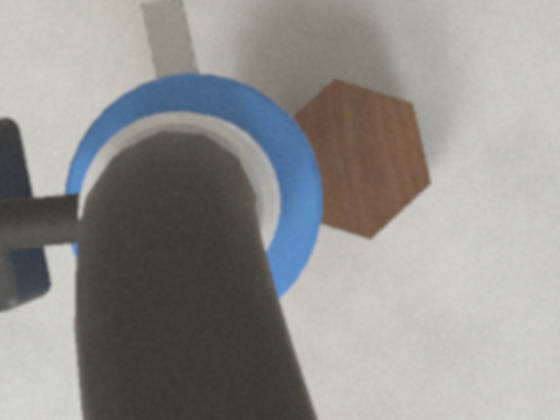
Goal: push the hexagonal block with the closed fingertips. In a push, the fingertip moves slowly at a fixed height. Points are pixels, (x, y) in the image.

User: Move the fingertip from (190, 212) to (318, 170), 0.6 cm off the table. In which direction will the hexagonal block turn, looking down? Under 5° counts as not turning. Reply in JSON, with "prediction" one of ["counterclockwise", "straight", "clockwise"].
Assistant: {"prediction": "straight"}

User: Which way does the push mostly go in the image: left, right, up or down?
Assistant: right
